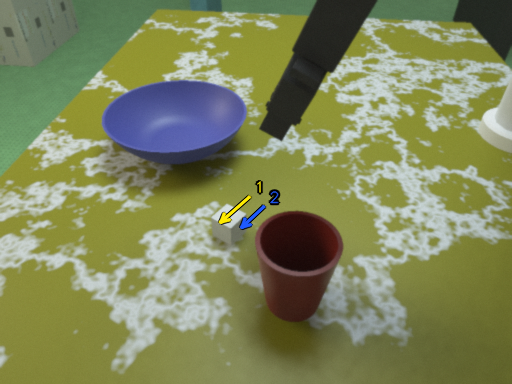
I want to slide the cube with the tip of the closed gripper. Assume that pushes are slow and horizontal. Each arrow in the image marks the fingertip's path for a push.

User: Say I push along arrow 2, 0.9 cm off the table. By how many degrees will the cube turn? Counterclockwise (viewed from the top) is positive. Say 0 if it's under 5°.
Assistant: -28
